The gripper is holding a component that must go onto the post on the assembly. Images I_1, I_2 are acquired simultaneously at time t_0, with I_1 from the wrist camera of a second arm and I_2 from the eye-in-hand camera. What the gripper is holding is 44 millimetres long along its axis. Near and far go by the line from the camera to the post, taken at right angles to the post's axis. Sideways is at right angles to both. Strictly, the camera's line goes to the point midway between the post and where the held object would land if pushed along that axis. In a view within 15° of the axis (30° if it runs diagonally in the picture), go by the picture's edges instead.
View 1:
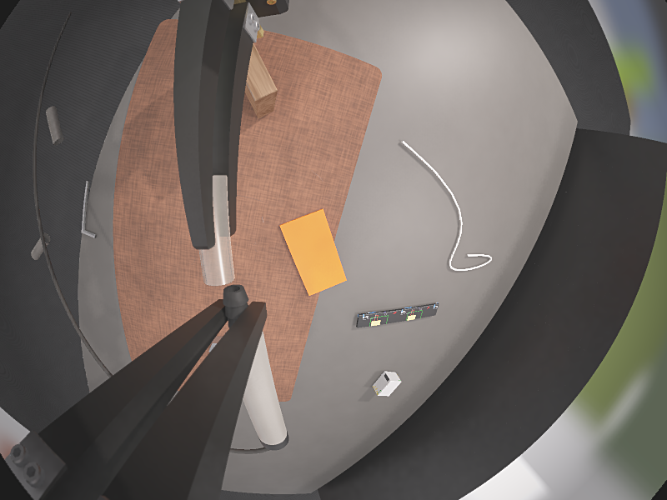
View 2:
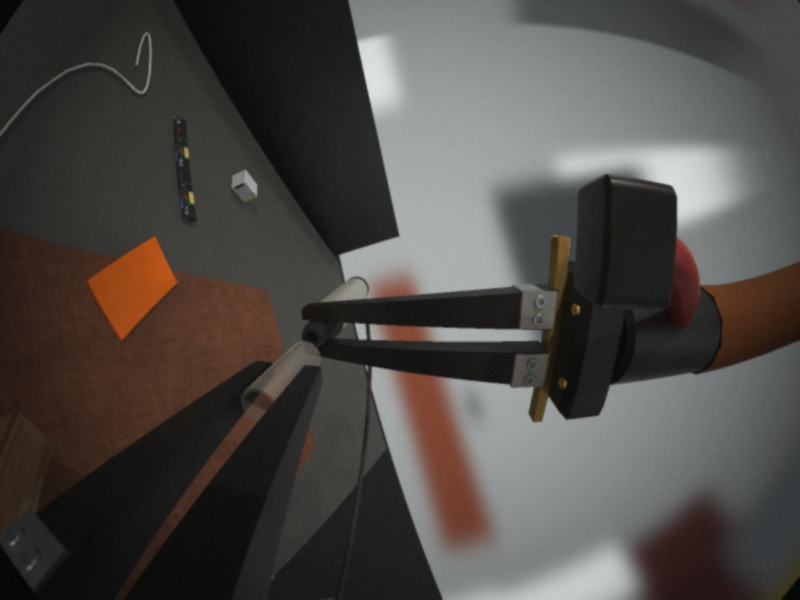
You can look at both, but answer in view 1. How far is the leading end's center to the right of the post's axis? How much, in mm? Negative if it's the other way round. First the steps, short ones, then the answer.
Leading end at x=219, y=280, post at x=233, y=288
Gap along the axis ≈ 2.6 mm
Pushed straight on, it lands at x=220, y=285
Its miss has a component of 12.4 px to the left
Scale that way ≈ 2.22 px/mm
Offset = 12.4 / 2.22 = 5.6 mm
Answer: -5.6

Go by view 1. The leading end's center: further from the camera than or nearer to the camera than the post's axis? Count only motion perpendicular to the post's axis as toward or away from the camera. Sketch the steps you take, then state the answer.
View 1: leading end at x=219, y=280, post at x=233, y=288
View 2: leading end at x=305, y=355, post at x=311, y=337
Let g be the gap along the axis, d the offset away from view 1's camera, and s the offset to the right in view 1
s ≈ -5.6 mm
In view 1 it looks 4.7 mm out along the axis: 0.91 g + 0.41 d + 0.01 s = 4.7
In view 2 it looks 7.7 mm out along the axis: 0.46 g + 0.85 d - 0.27 s = 7.7
Solving: g = 2.6 mm, d = 5.9 mm
Answer: Further
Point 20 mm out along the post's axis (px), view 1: x=227, y=243
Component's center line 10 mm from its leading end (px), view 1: x=216, y=258
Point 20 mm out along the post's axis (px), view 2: x=295, y=355
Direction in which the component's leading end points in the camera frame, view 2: [0.02, -0.18, 0.98]
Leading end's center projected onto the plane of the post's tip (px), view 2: x=307, y=353

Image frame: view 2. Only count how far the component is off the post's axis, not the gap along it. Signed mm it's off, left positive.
2.6 mm

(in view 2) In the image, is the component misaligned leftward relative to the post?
Yes

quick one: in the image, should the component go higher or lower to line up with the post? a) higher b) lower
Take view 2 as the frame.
a

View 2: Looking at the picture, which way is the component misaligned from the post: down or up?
Down
